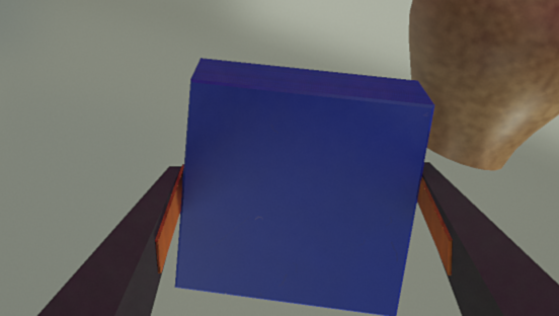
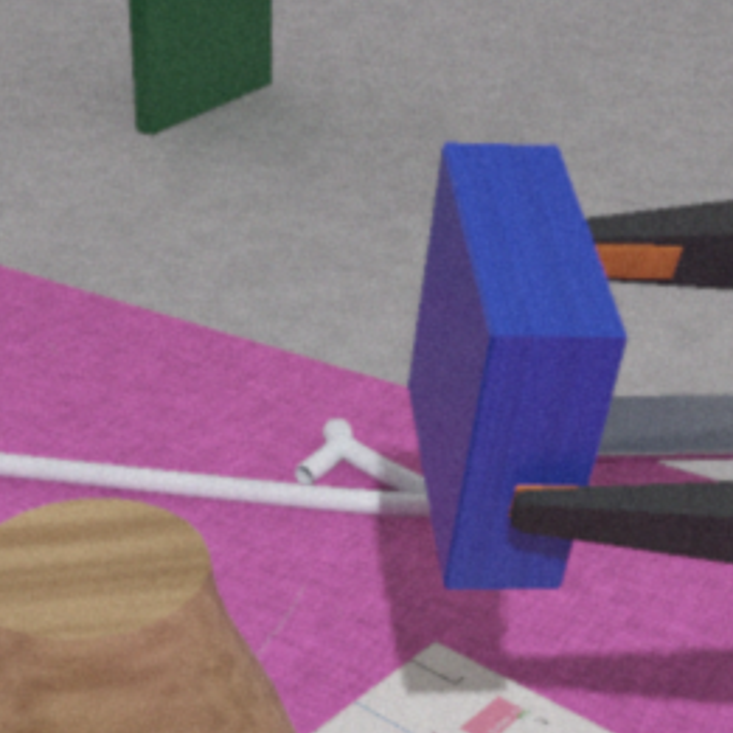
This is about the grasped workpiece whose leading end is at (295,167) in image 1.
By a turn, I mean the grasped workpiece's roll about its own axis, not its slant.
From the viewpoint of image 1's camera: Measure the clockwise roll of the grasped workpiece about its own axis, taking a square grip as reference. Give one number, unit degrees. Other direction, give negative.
8
